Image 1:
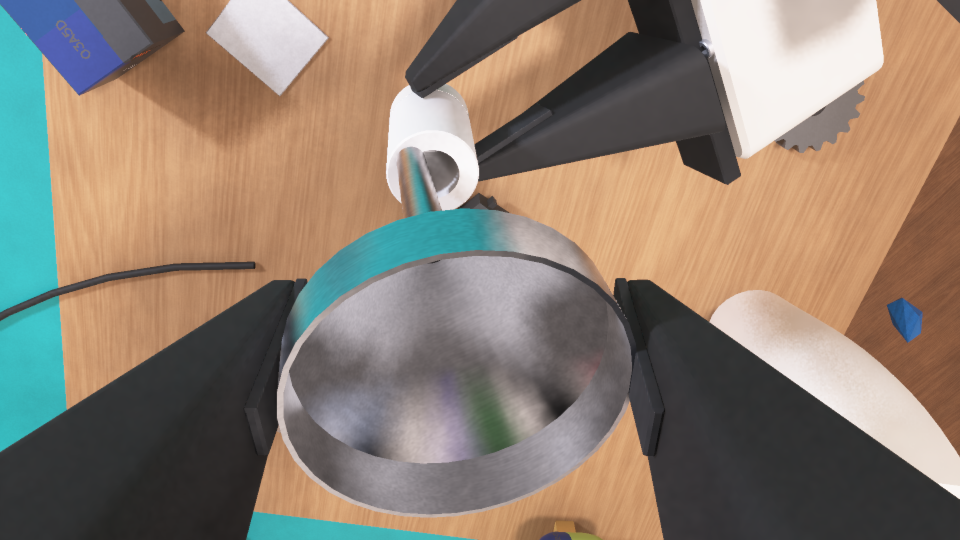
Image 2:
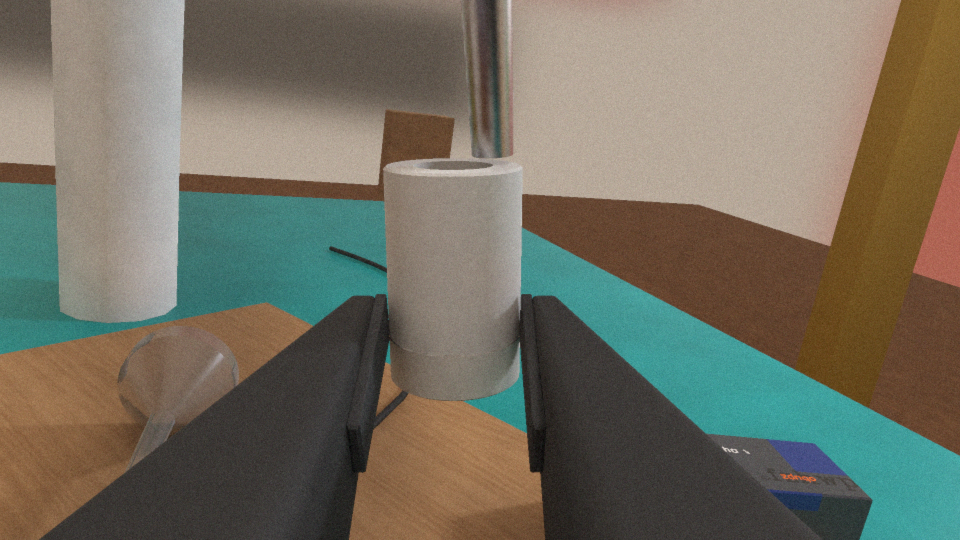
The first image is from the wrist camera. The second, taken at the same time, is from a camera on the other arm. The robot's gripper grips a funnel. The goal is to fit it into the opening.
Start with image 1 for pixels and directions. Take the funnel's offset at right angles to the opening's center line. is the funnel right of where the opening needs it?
no
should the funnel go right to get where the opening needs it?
yes
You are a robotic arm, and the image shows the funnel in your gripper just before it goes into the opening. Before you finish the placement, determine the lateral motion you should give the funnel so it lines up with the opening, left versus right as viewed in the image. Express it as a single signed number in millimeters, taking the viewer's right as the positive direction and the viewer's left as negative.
+5.0 mm
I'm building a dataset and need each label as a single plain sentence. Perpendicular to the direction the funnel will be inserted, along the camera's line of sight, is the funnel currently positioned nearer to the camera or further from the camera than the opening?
It is positioned nearer to the camera.
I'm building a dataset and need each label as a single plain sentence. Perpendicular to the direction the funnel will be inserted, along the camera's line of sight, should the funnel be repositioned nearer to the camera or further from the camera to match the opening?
It should be repositioned further from the camera.
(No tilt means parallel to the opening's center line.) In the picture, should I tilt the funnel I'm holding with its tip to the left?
No
